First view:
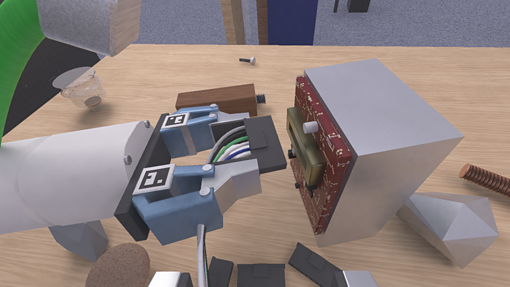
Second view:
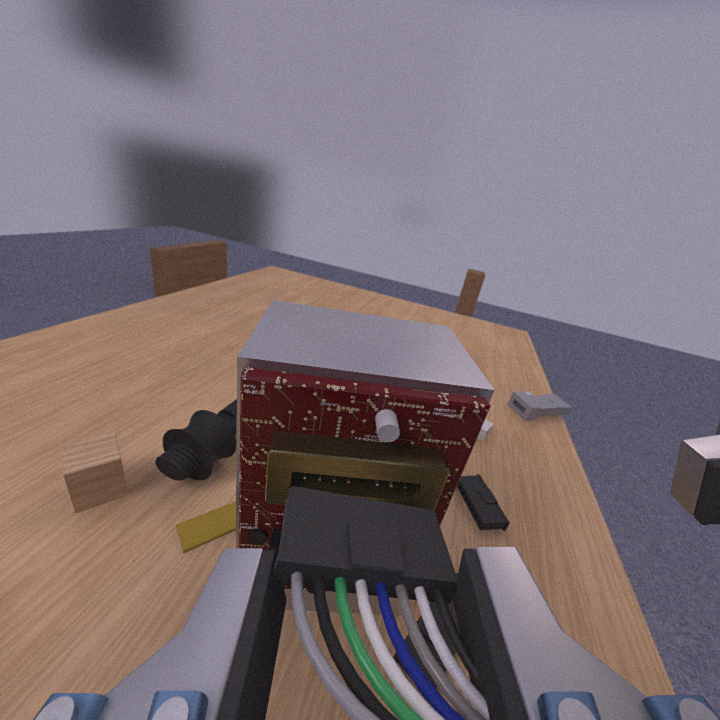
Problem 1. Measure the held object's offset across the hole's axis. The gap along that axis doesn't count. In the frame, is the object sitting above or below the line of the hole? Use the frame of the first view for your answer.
Above
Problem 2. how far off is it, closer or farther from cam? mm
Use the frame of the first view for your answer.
closer, 5.4 mm
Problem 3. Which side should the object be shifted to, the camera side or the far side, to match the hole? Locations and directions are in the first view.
The far side, 5.4 mm.
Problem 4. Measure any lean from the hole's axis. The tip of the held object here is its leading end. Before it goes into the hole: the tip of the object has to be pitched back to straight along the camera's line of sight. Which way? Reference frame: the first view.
Toward the lens
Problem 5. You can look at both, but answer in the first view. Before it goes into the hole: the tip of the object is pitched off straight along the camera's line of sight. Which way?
Away from the lens
